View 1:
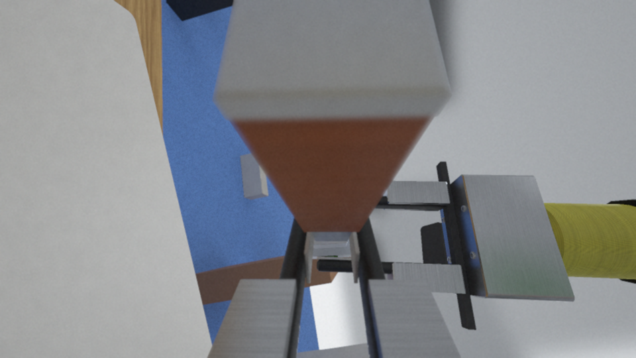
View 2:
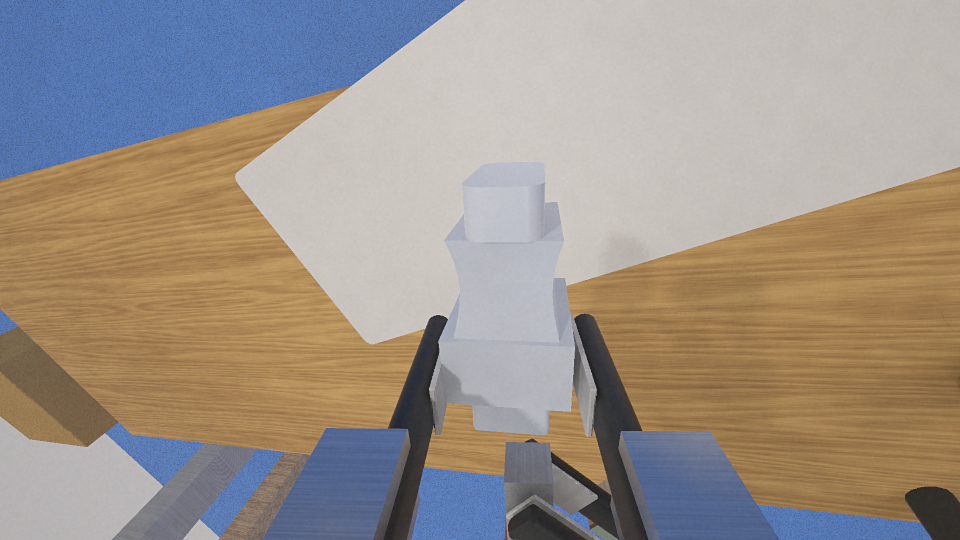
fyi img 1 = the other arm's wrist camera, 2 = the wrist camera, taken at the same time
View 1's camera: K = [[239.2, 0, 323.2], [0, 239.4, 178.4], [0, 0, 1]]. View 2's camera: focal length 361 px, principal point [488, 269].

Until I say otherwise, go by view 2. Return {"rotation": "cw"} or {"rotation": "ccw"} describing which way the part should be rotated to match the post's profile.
{"rotation": "ccw"}
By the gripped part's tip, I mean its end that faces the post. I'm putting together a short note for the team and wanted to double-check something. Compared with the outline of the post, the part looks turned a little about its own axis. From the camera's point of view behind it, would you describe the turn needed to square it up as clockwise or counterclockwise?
Counterclockwise
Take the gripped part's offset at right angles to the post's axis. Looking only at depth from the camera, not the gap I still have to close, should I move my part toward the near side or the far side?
Toward the near side.
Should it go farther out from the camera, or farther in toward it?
Farther in toward the camera, 2 mm.
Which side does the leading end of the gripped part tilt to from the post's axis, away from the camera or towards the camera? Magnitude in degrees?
Away, 1°
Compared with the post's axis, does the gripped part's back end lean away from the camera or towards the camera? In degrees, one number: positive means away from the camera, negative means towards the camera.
-1
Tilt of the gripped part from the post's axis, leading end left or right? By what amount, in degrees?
Left, 1°
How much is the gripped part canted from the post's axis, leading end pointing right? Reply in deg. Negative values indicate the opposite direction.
-1
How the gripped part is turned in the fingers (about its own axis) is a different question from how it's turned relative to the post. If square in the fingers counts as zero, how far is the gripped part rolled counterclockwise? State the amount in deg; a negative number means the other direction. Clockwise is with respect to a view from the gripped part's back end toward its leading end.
-5
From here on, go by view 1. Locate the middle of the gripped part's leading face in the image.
[328, 225]
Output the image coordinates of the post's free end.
[331, 225]
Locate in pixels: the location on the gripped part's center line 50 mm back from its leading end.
[330, 236]
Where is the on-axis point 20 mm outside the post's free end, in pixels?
[331, 230]
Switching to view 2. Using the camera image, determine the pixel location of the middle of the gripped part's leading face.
[513, 405]
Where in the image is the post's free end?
[528, 461]
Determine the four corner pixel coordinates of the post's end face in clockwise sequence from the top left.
[505, 441], [549, 443], [553, 484], [503, 482]
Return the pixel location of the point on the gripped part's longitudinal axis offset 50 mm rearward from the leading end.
[510, 289]
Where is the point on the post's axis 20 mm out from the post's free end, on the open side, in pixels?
[527, 424]
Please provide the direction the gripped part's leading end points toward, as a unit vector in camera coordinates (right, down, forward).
[0.04, 0.92, 0.40]
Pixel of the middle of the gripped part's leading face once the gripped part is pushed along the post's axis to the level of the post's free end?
[515, 456]
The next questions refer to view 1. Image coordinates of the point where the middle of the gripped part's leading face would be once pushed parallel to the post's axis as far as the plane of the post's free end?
[327, 217]
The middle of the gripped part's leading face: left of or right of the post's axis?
Left
